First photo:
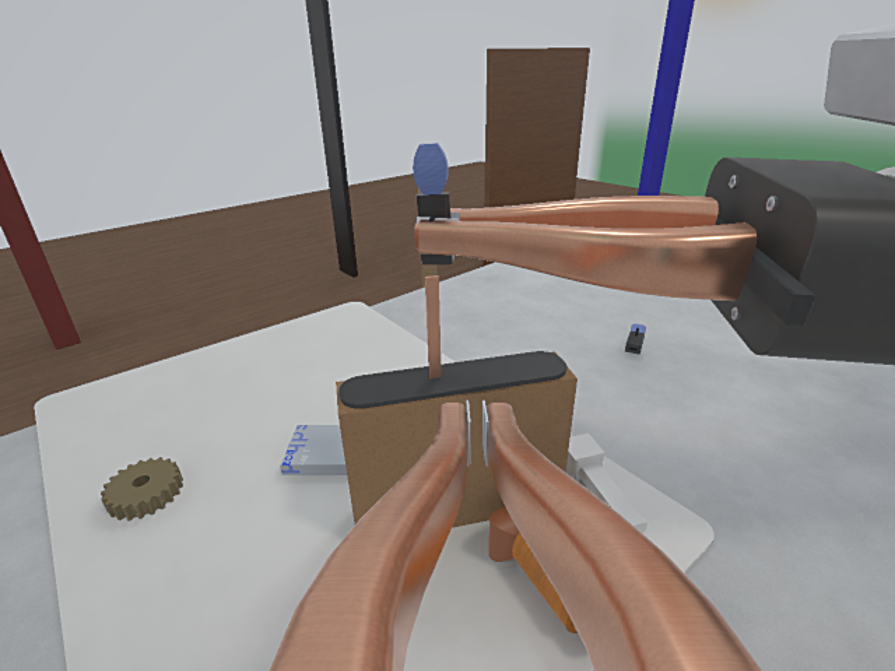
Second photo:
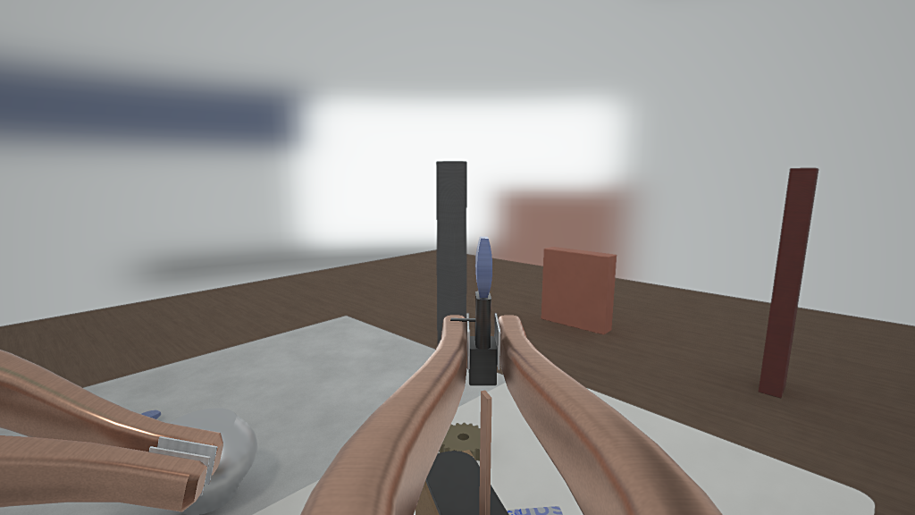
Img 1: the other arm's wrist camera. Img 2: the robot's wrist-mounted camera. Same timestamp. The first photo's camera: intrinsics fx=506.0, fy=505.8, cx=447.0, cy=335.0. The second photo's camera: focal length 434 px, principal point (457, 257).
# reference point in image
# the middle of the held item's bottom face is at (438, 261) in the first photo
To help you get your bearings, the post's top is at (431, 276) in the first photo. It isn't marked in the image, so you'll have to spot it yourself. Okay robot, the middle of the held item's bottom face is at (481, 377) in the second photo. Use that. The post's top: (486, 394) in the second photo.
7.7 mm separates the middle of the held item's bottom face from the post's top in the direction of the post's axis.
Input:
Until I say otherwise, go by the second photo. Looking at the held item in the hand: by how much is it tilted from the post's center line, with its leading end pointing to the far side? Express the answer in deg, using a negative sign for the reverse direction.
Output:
-3
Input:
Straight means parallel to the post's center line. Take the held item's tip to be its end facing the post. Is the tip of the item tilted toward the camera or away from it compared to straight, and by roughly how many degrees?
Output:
Toward the camera, 3°
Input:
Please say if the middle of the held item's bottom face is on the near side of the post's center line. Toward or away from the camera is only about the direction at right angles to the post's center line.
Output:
yes
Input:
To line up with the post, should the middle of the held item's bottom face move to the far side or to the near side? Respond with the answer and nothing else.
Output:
far side
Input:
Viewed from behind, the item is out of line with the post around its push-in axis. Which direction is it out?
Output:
Clockwise
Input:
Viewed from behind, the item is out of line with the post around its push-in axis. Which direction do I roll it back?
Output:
Counterclockwise
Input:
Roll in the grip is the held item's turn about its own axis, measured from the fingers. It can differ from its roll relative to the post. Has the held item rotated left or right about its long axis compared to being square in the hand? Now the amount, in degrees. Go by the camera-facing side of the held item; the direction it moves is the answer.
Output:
0°
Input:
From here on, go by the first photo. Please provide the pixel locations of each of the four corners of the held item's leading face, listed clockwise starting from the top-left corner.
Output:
(424, 258), (454, 257), (452, 264), (421, 265)
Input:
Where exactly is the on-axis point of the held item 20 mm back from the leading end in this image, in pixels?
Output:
(434, 213)
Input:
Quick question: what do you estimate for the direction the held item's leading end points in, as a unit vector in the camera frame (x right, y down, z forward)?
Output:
[0.07, 0.88, 0.47]
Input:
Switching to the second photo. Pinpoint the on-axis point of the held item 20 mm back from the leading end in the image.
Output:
(482, 319)
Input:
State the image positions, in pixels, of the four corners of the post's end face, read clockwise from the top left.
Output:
(480, 391), (485, 390), (492, 398), (487, 399)
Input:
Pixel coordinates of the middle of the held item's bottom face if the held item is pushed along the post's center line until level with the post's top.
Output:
(481, 399)
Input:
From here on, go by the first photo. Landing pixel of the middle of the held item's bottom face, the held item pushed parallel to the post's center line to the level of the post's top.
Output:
(438, 278)
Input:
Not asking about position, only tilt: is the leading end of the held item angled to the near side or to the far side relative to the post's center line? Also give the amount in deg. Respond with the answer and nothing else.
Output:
1° to the near side
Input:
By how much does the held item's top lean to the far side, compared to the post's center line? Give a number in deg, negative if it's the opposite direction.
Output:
1
